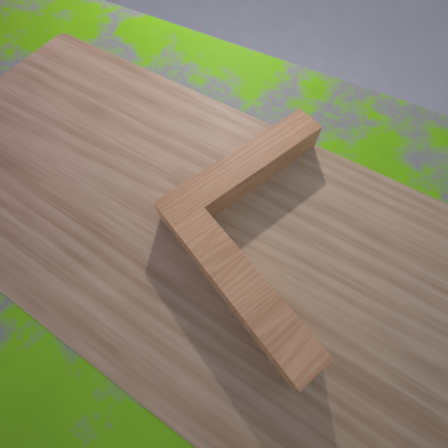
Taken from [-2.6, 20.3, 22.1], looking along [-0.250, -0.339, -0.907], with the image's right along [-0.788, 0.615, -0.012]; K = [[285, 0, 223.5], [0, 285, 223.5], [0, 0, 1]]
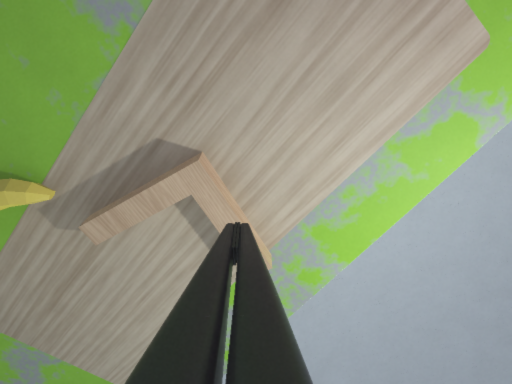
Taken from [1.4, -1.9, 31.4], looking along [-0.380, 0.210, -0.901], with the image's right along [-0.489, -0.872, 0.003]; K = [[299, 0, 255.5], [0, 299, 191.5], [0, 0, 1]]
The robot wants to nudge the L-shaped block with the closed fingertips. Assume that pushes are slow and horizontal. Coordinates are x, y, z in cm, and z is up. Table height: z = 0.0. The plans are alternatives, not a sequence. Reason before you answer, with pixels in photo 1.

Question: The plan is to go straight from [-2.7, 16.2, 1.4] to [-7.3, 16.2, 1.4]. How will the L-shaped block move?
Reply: Center of mass: [243, 220]
Path: [194, 305] to [243, 266]
Looking along the push, its line passes 3.0 cm right of the center of mass.
Pushing on the right turns it counterclockwise.
Answer: It slides, and turns counterclockwise by about 10° (seen from above).

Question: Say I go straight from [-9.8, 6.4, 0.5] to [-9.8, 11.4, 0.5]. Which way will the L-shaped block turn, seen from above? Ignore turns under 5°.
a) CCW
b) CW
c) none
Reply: Center of mass: [243, 220]
Path: [195, 171] to [229, 209]
Looking along the push, its line passes 0.1 cm left of the center of mass.
That leaves almost no lever to turn it.
Answer: c
